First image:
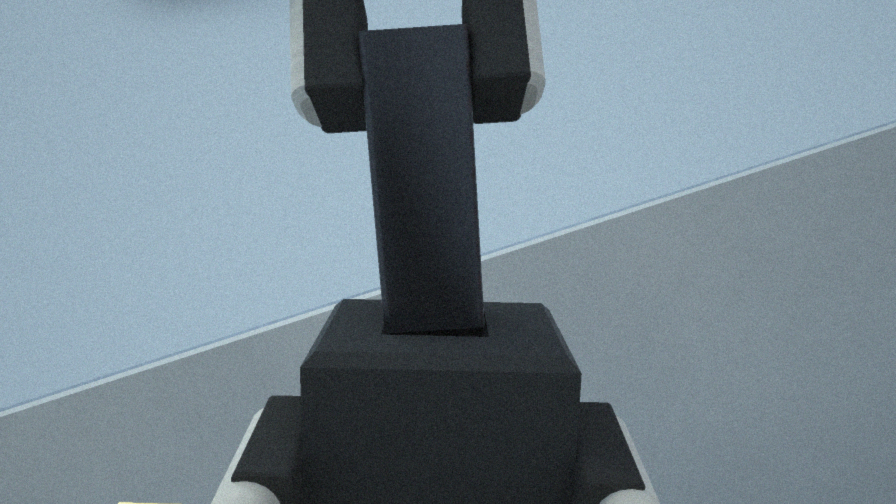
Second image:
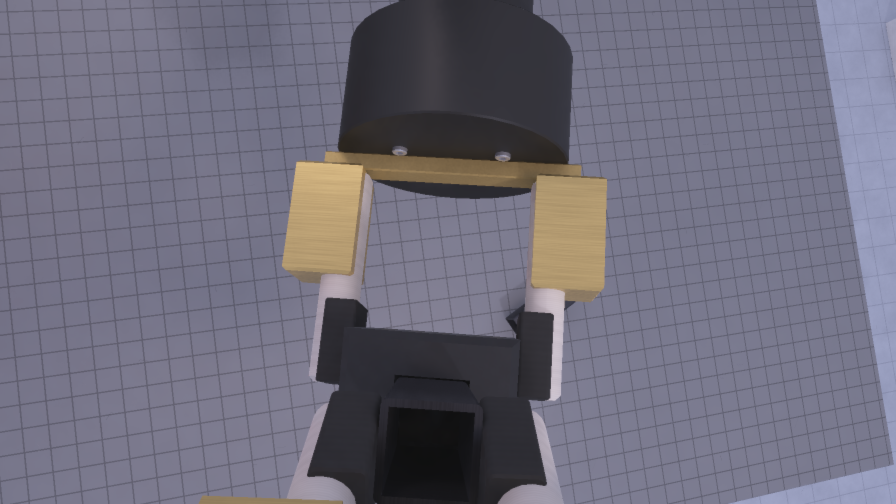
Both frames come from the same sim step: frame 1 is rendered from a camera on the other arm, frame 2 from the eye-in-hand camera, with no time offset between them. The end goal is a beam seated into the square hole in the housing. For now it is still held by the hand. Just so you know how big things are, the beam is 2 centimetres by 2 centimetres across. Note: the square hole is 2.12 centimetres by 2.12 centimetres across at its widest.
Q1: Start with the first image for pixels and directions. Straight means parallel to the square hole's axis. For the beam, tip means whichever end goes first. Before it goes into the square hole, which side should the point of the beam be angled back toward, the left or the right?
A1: It should be angled back toward the left.
